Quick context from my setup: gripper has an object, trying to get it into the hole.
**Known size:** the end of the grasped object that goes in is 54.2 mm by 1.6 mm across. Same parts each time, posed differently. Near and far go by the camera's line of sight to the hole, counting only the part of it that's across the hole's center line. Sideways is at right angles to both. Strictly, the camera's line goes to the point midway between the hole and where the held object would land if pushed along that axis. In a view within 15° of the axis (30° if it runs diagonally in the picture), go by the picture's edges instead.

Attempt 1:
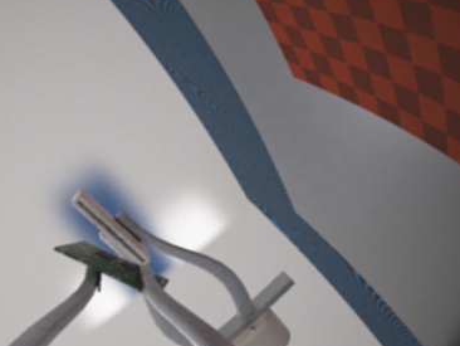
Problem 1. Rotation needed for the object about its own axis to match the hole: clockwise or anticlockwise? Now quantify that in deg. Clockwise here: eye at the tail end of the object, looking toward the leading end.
clockwise, 22.1°

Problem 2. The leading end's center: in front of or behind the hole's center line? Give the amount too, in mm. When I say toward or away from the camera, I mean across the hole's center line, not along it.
behind, 12.7 mm

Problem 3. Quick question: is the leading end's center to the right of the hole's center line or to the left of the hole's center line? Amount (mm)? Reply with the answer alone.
right, 7.3 mm

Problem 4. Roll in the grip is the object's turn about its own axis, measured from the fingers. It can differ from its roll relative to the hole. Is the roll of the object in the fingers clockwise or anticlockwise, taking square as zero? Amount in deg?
clockwise, 23.0°

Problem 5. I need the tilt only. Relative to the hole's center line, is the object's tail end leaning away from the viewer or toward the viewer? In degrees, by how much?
toward, 13.6°

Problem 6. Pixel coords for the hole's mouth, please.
[111, 232]

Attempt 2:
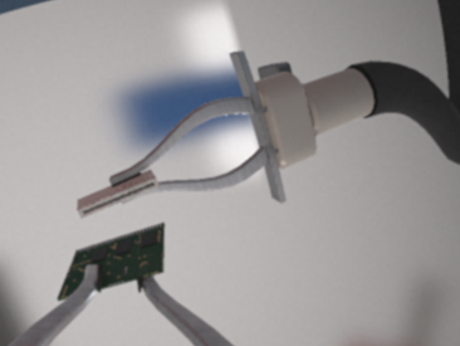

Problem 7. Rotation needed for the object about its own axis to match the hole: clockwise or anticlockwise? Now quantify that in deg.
clockwise, 0.9°

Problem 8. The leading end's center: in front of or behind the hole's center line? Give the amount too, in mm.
behind, 0.8 mm

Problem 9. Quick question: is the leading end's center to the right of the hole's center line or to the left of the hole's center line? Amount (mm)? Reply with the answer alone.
left, 4.8 mm

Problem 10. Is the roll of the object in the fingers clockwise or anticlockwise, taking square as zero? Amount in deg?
anticlockwise, 23.4°

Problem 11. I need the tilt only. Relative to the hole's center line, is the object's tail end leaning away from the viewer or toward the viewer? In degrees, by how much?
away, 1.9°

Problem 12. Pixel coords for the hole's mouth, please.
[118, 198]

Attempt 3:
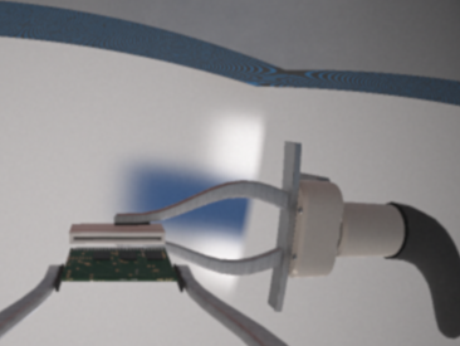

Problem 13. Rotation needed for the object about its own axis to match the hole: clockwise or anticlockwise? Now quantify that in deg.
0.0°

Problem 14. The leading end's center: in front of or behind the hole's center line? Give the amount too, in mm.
0.0 mm

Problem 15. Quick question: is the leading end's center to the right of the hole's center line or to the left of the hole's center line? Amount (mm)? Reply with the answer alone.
0.0 mm

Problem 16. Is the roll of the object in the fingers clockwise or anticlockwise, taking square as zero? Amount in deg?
0.0°

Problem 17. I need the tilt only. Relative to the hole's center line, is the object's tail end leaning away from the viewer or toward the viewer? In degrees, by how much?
0.0°

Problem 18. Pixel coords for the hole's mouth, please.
[117, 238]

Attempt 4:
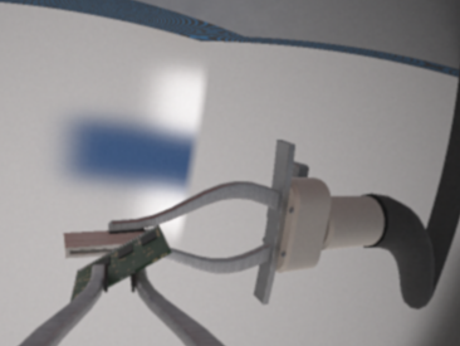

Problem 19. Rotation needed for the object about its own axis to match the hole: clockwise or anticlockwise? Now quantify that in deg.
clockwise, 30.8°

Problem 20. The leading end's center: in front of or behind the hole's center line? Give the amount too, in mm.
in front, 5.0 mm

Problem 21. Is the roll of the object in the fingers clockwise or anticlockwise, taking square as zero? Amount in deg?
anticlockwise, 30.8°

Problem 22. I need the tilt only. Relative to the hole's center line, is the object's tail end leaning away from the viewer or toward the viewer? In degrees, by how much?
toward, 9.2°

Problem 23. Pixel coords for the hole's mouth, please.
[115, 250]

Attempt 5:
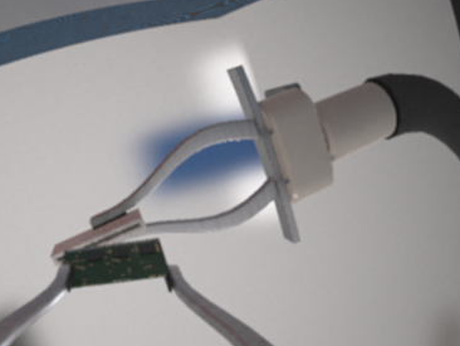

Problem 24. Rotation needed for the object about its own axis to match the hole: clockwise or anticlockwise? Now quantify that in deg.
anticlockwise, 15.9°

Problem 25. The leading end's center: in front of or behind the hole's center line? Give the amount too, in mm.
in front, 2.6 mm

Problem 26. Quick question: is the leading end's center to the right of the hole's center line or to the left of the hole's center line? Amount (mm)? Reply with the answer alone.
right, 8.1 mm

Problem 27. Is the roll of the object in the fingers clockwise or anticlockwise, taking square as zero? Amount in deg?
anticlockwise, 8.1°

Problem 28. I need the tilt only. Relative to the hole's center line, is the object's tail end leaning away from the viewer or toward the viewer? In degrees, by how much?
away, 2.1°

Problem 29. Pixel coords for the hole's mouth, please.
[97, 242]

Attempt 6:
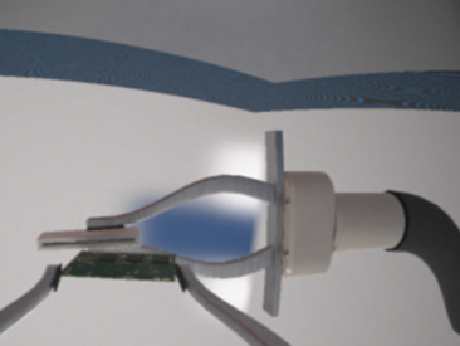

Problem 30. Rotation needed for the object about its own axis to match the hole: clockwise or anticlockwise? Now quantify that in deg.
anticlockwise, 3.1°

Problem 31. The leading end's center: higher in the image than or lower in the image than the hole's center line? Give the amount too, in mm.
lower, 4.9 mm

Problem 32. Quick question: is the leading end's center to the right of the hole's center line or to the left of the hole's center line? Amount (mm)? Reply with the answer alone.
right, 23.1 mm

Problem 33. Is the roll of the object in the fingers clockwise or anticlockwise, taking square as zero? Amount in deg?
anticlockwise, 0.1°

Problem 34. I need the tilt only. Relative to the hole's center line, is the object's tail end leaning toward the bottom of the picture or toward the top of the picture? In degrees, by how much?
down, 1.2°

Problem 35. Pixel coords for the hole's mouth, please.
[88, 242]

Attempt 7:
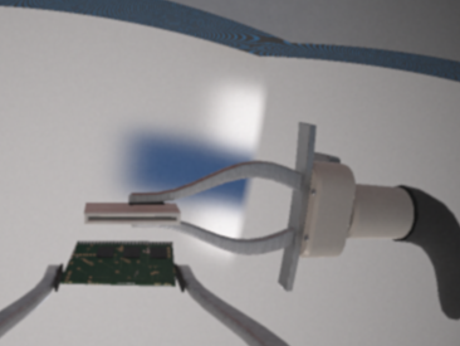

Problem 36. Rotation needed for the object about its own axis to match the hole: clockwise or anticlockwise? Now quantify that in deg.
clockwise, 2.0°

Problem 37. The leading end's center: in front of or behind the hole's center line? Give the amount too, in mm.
behind, 5.4 mm

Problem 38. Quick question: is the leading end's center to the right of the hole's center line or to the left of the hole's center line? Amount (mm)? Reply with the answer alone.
left, 6.5 mm

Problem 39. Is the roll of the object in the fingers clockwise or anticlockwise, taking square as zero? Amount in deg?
anticlockwise, 2.2°

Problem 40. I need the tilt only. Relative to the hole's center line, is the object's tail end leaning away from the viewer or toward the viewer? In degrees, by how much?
away, 1.9°

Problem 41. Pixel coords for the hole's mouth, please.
[132, 218]

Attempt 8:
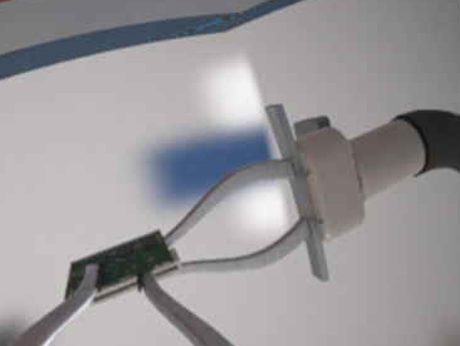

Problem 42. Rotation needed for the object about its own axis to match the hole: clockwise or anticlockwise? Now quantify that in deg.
anticlockwise, 2.4°

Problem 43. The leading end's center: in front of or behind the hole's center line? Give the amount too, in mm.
in front, 24.1 mm

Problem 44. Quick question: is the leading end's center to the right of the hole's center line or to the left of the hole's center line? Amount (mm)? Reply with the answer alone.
left, 9.5 mm

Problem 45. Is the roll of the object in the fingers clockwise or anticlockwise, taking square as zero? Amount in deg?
anticlockwise, 21.1°

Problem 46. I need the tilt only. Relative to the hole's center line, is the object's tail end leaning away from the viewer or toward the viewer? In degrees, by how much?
away, 2.1°

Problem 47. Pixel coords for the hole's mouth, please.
[134, 283]
